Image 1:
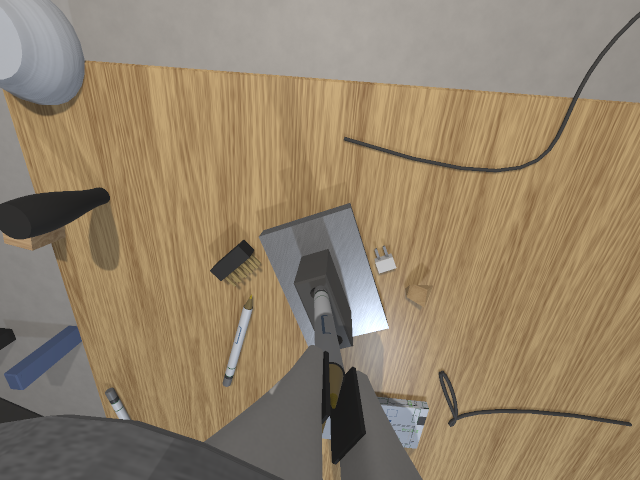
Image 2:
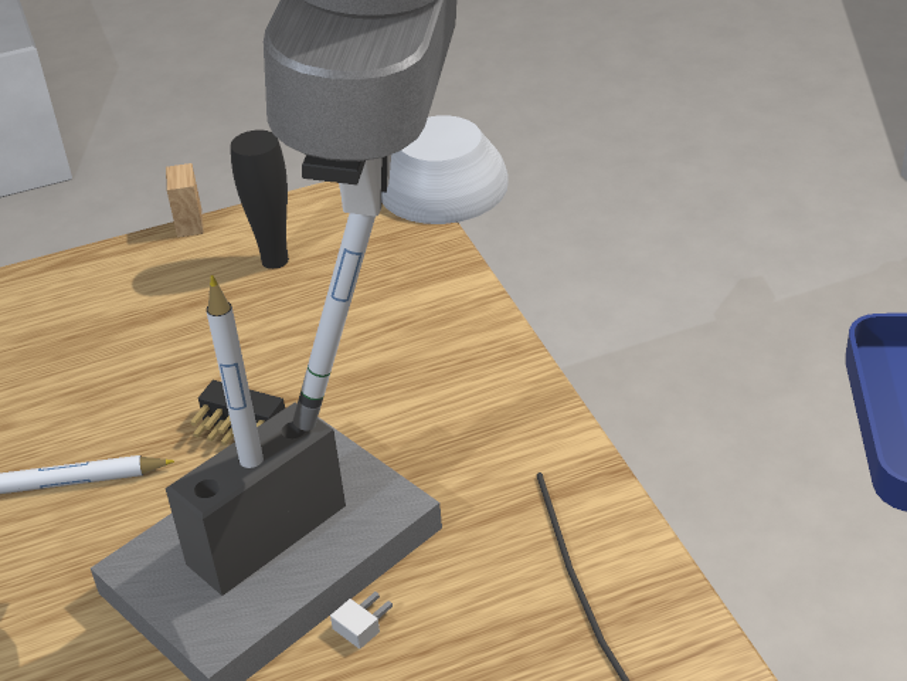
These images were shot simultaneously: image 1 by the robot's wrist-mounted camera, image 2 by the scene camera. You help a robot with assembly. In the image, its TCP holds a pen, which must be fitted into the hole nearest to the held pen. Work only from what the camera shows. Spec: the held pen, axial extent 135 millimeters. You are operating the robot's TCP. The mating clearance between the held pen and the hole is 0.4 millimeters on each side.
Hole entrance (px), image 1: [317, 293]
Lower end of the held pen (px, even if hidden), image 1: [320, 291]
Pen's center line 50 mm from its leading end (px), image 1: [323, 312]
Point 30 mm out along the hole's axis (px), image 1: [313, 317]
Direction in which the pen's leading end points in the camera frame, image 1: [-0.03, -0.07, 1.00]
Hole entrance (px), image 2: [293, 430]
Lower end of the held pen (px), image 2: [303, 424]
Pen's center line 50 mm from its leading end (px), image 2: [329, 333]
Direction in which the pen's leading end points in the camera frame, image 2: [-0.27, 0.77, 0.57]
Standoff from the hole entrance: 4.0 mm
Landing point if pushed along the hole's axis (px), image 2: [304, 431]
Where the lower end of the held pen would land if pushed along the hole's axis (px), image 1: [321, 288]

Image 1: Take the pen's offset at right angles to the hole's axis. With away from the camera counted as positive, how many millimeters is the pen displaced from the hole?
-4.3 mm

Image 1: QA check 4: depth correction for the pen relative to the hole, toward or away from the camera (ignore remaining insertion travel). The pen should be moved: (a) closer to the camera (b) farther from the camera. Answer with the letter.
b

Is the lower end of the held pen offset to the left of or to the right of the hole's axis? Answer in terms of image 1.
Right

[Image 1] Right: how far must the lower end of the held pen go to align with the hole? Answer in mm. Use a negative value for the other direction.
-2.5

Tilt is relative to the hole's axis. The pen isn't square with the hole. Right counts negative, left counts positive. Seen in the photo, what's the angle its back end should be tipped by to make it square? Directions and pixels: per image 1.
3°

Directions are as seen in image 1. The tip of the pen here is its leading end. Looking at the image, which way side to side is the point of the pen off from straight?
Left

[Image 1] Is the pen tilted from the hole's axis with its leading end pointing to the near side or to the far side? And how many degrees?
Far side, 19°

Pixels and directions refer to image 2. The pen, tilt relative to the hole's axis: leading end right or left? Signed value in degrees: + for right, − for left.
-19

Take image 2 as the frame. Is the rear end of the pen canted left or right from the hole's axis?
Right
